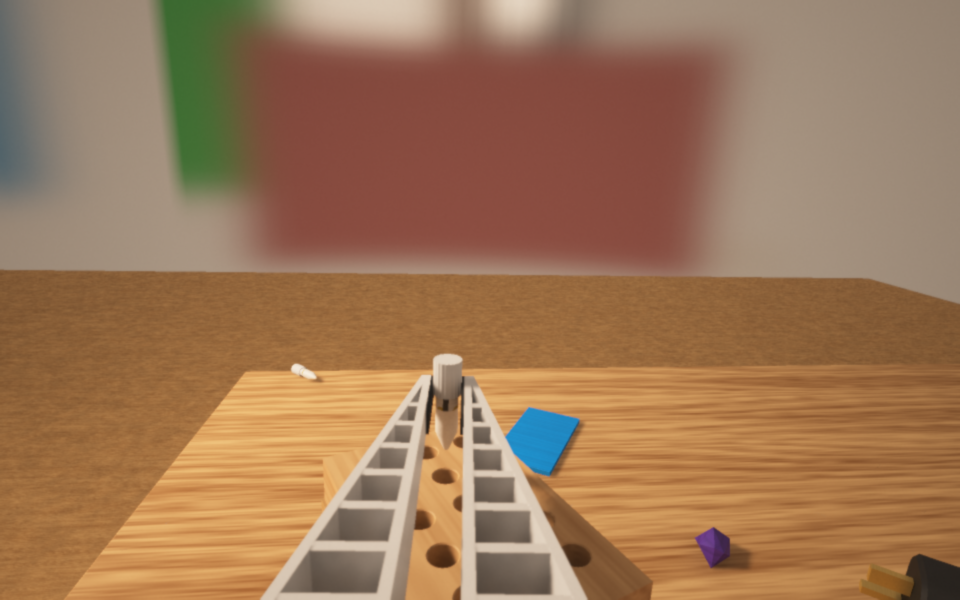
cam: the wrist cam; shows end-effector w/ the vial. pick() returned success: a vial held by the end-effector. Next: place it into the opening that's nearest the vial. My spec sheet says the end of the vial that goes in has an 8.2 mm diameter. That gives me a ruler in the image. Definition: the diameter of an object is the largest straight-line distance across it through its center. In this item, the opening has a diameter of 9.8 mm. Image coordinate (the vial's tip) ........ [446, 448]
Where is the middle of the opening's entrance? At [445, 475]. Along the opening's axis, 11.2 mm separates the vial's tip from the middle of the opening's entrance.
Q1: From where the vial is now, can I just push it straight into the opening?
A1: Not yet. Shift the vial 0.08 cm closer to the camera. Then guide it straight in.
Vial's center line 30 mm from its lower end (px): [447, 374]
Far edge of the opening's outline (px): [445, 468]
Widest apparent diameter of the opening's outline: 26 px
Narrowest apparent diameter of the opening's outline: 15 px
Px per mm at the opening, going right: 2.7
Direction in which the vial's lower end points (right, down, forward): [-0.04, 0.96, 0.27]
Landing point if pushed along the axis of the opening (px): [445, 474]
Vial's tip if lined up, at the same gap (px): [445, 449]
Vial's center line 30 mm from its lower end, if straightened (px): [447, 374]
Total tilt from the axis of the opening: 0°
